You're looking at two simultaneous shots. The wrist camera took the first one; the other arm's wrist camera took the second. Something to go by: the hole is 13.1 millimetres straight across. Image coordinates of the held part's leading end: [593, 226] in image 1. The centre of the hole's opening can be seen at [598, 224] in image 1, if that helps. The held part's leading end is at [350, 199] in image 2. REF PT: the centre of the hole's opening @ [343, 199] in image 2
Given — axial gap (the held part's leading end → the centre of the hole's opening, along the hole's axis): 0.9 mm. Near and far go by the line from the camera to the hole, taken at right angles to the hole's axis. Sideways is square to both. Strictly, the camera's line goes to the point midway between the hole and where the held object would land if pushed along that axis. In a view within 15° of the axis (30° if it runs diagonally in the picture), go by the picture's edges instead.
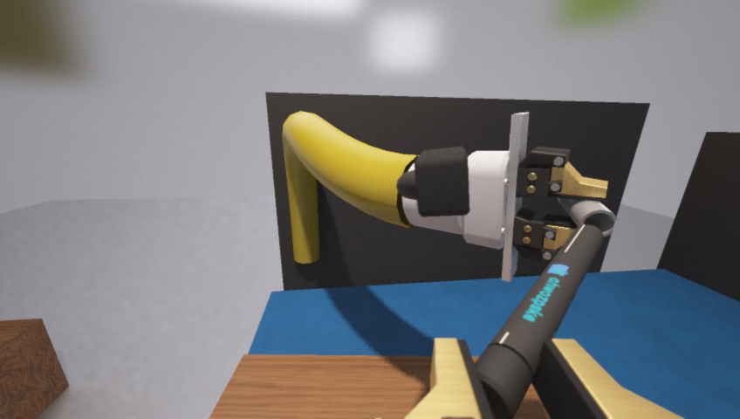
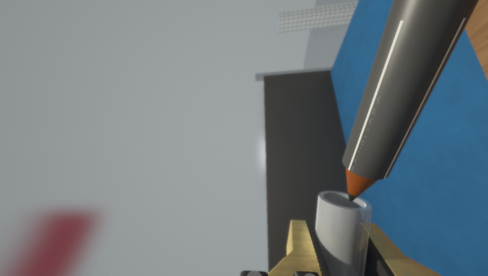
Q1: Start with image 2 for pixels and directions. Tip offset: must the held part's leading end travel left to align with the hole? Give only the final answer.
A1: Yes
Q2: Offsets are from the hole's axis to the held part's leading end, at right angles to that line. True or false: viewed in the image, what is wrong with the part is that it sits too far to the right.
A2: True
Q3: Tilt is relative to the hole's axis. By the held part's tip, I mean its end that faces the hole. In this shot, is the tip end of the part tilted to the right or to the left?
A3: It's tilted to the left.
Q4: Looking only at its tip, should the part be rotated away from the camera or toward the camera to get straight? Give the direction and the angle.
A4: Toward the camera, 25°
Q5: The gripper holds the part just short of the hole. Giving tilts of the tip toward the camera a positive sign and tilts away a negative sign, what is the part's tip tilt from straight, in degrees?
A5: -25°
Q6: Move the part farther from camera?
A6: Yes
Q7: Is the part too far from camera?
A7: No
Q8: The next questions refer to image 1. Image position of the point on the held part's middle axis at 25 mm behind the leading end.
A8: [583, 243]
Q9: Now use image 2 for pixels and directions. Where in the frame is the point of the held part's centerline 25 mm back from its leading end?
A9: [376, 135]
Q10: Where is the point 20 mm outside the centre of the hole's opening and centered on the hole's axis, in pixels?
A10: [349, 142]
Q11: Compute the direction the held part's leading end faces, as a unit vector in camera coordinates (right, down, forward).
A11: [0.02, 0.86, 0.51]
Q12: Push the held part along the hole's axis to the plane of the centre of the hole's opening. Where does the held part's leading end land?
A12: [350, 202]
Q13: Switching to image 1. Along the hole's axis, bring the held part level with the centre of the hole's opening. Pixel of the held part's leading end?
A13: [593, 226]
